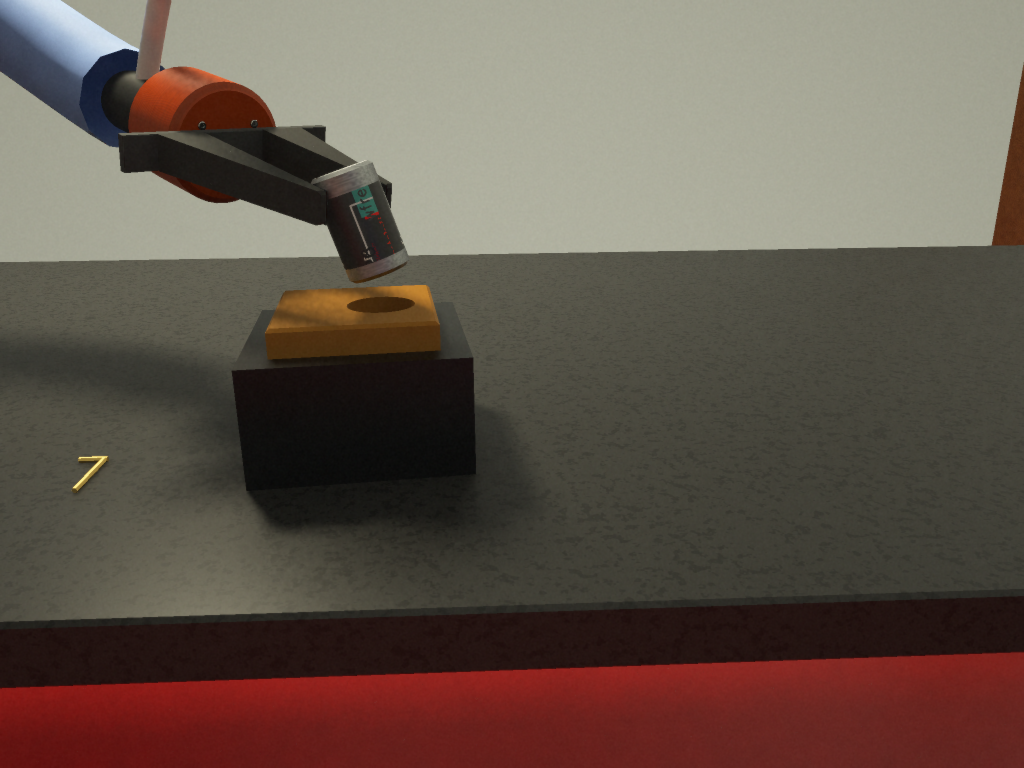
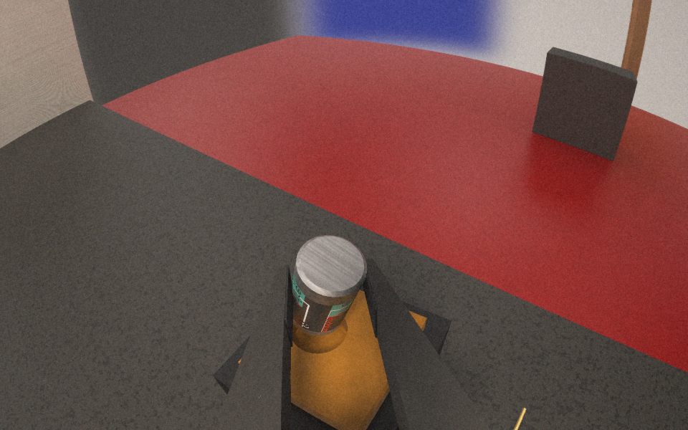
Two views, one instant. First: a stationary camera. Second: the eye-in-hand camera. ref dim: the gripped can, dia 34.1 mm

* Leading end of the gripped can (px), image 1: (380, 272)
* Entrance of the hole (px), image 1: (380, 304)
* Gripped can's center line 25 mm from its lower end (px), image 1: (363, 228)
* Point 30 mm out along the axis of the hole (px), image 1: (377, 249)
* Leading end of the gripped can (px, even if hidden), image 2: (315, 310)
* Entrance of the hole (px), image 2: (318, 328)
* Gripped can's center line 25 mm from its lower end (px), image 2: (322, 292)
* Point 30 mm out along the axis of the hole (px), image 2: (313, 300)
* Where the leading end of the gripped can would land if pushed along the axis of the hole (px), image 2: (318, 326)
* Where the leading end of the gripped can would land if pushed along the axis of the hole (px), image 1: (382, 304)
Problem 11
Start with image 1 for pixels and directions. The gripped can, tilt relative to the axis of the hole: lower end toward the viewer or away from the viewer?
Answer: Toward
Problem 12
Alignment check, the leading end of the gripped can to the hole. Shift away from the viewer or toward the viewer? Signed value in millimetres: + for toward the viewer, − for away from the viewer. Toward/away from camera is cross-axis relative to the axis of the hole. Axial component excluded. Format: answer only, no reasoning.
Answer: -1.4
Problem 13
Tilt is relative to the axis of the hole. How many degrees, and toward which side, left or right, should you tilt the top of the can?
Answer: 18.1 degrees, right
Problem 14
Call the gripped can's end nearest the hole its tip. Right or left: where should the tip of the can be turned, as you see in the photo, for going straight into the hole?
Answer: left
